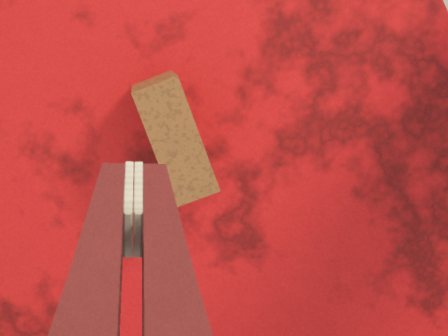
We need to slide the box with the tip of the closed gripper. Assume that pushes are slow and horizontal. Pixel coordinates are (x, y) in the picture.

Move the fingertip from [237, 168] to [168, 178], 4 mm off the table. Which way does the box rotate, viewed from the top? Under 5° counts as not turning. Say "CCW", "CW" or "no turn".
CW
